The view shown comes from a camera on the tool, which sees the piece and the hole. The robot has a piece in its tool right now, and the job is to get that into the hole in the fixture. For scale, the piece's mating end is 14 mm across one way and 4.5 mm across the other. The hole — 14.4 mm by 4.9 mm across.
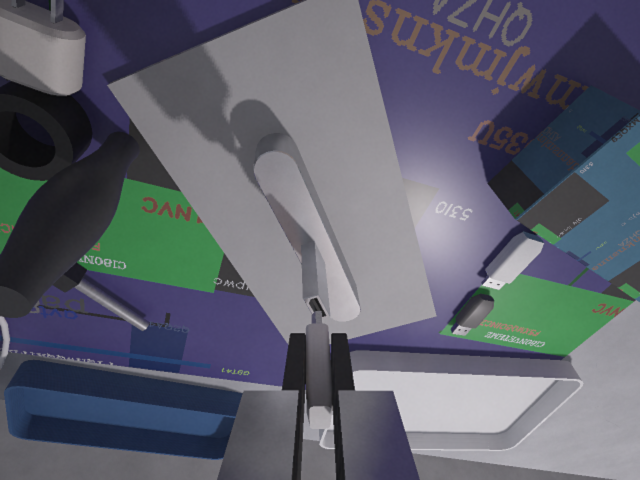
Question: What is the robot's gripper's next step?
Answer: Swing the piece's rear end 5° away from the camera, pivoting on its tip. Twist it 20° counterclockwise, as seen from its rear end. Move the piece 0.7 mm right and 2.3 mm away from the camera. Then slide it straight in.

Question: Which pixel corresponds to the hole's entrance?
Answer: (317, 308)

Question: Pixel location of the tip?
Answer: (316, 322)

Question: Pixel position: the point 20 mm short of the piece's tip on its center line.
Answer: (317, 358)

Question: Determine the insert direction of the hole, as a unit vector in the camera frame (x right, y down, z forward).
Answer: [-0.06, -0.62, 0.78]

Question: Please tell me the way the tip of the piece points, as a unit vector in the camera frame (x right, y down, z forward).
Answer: [-0.03, -0.55, 0.83]

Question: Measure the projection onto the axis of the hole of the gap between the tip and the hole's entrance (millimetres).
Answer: 9.8

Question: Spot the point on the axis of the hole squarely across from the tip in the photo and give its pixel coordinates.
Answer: (318, 325)

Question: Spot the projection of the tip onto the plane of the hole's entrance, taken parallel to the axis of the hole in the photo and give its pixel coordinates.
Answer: (315, 305)
